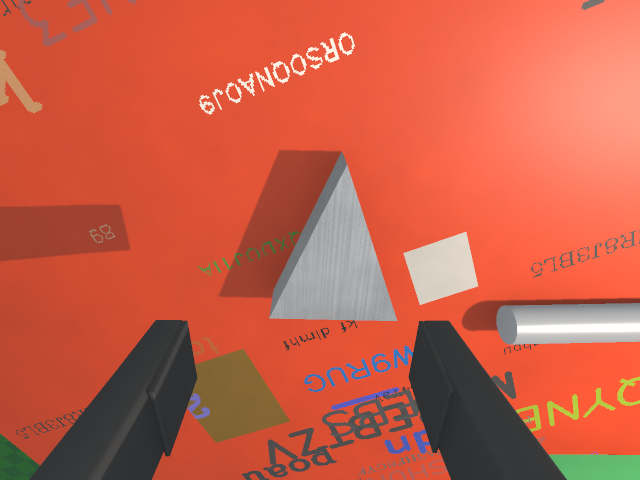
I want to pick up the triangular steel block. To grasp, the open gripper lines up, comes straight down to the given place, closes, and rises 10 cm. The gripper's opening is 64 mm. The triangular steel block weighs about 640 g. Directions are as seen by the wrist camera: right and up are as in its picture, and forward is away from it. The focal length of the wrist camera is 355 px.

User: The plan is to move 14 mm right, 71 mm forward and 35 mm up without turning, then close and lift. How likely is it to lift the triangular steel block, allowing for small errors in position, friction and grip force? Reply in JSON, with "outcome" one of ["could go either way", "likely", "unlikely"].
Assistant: {"outcome": "could go either way"}

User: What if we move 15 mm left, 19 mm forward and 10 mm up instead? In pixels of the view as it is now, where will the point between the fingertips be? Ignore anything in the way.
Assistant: [264, 305]

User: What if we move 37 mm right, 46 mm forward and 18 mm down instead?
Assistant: [398, 359]
